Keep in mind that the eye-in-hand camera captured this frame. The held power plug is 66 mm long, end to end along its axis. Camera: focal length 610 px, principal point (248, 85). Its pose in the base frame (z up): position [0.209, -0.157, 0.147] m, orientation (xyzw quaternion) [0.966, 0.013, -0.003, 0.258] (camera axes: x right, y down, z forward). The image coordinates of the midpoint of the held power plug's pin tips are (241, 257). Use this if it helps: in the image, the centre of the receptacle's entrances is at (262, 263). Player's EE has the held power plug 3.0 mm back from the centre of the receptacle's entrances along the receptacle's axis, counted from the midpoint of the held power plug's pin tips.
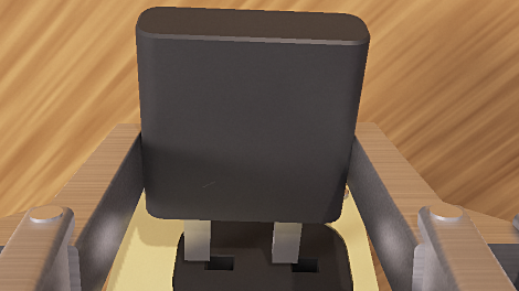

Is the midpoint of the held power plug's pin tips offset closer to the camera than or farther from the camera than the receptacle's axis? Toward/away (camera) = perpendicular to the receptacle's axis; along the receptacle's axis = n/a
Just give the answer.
closer
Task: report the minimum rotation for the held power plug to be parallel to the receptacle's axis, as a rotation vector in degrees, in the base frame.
[-2, 0, 1]
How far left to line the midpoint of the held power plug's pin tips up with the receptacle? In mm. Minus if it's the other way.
-5.6
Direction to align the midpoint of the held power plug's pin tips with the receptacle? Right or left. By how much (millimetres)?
right, 5.6 mm
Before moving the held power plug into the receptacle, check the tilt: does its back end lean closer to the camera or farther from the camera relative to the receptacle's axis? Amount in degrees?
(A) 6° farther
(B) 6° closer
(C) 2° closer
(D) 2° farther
C
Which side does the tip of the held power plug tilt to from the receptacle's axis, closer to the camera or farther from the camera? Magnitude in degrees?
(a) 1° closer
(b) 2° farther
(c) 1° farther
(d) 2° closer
b
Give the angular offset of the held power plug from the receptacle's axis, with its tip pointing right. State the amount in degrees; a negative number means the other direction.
-1
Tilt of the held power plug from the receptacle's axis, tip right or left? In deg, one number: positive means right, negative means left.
-1
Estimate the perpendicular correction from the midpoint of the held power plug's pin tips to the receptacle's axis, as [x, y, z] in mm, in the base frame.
[5.6, 0.0, -1.0]
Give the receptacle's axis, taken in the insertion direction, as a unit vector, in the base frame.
[0.00, -1.00, 0.00]
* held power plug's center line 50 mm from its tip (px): (249, 90)
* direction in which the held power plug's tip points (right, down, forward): [-0.04, 0.85, 0.52]
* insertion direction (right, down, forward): [-0.02, 0.87, 0.50]
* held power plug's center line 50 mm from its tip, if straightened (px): (245, 86)
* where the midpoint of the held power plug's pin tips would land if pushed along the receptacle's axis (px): (240, 265)
